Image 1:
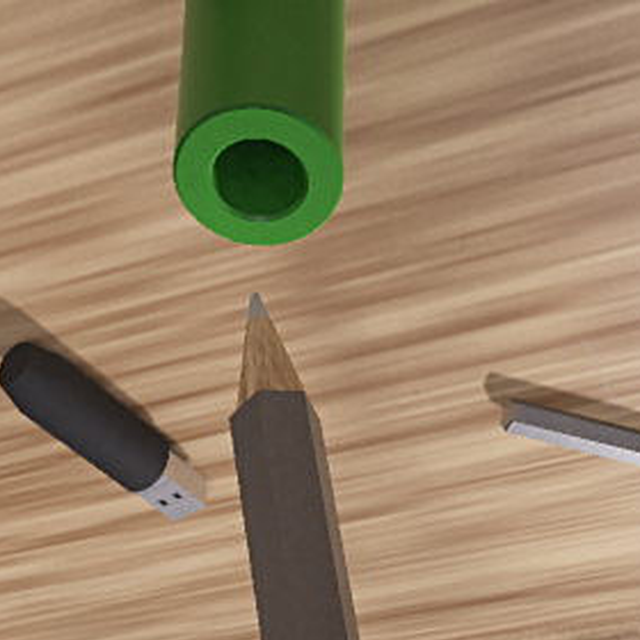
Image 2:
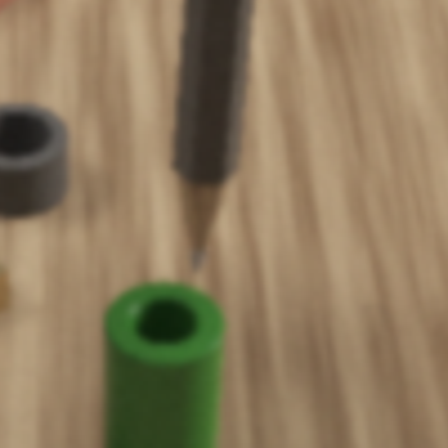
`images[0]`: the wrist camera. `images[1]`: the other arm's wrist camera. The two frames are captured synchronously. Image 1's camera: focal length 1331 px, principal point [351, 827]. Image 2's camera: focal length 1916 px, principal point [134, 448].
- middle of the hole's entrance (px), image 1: [258, 181]
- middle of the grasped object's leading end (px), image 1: [254, 295]
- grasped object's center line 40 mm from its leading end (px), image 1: [305, 606]
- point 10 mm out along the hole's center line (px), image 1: [255, 250]
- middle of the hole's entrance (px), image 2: [164, 320]
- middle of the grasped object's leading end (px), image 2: [196, 270]
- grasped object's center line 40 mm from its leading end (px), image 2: [217, 19]
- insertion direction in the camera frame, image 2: [-0.01, 0.68, 0.73]
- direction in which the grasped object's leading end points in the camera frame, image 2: [-0.05, 0.78, 0.62]
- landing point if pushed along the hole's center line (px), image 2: [193, 328]
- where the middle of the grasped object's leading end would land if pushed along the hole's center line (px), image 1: [258, 216]
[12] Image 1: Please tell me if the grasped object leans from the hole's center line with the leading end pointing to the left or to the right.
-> left
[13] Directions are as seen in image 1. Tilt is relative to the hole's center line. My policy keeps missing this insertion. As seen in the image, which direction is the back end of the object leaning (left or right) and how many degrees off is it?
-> Right, 9 degrees
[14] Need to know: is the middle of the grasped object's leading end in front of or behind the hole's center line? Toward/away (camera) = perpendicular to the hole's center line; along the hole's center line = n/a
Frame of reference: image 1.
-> behind
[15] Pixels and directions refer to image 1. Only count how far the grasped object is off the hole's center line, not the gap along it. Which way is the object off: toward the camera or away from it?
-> Away from the camera, 4.7 mm.
